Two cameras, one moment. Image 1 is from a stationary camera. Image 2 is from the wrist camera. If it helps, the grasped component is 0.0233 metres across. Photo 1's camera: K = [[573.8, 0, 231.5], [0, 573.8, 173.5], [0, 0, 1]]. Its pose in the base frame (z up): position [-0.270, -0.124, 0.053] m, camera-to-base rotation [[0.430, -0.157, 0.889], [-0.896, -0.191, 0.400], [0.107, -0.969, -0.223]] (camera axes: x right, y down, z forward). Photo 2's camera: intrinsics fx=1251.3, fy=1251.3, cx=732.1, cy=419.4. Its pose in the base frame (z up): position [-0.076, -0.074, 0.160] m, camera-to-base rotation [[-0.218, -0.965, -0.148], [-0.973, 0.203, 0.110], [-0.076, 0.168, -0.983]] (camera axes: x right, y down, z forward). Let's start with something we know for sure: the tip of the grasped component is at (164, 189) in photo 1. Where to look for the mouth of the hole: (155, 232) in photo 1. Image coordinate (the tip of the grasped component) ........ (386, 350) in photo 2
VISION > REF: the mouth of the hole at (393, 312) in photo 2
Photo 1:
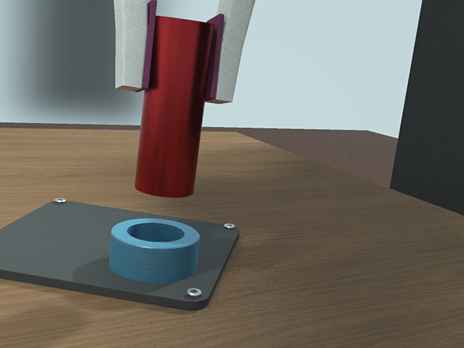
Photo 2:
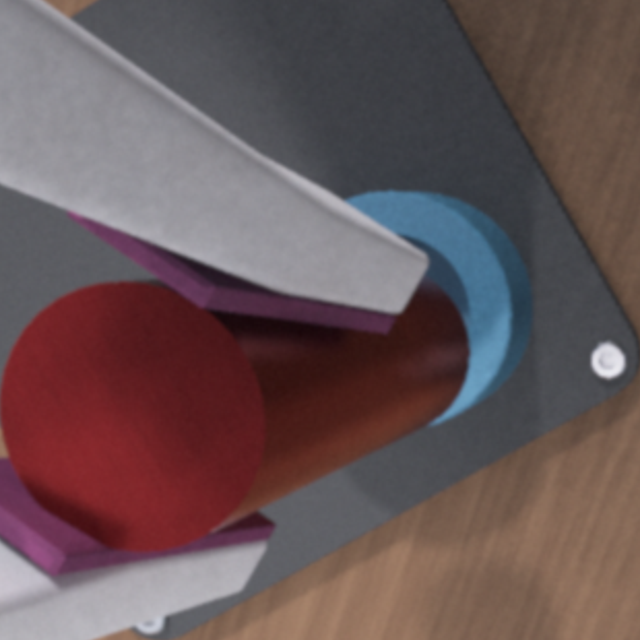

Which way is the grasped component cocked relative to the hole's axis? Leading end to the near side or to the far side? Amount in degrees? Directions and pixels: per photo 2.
1 deg to the far side
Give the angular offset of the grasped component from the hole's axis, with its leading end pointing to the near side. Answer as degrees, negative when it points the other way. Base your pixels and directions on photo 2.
-1
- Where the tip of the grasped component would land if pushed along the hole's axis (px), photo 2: (432, 335)
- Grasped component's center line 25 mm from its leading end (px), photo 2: (314, 369)
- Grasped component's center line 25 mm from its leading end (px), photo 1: (171, 126)
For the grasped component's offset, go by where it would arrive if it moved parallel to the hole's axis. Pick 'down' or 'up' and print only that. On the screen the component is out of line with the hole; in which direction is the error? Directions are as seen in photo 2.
down
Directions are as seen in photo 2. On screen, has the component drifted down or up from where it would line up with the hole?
Down
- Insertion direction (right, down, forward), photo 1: [-0.11, 0.97, 0.22]
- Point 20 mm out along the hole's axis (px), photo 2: (343, 324)
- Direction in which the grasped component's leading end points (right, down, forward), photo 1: [-0.13, 0.97, 0.21]
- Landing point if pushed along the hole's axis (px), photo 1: (160, 237)
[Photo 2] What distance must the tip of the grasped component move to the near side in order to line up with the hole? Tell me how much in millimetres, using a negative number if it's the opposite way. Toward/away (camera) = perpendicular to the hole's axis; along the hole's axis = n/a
-4.7
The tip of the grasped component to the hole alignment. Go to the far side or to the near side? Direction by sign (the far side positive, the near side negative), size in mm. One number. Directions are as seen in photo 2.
+4.7
